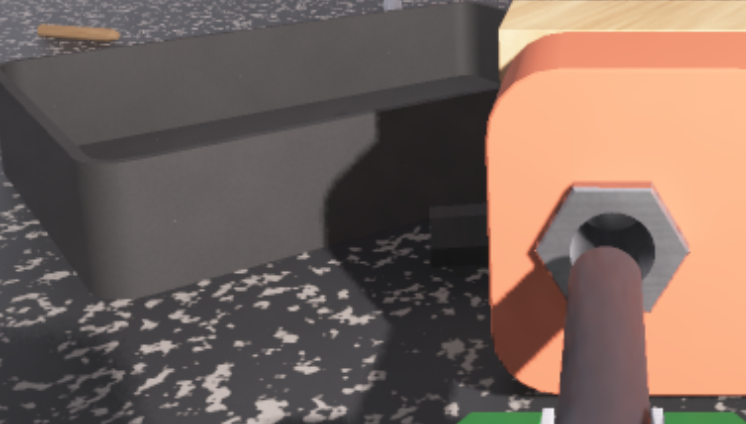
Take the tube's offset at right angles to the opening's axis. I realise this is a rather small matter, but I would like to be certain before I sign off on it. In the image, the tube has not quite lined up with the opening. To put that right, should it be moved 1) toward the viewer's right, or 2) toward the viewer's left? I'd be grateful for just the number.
1
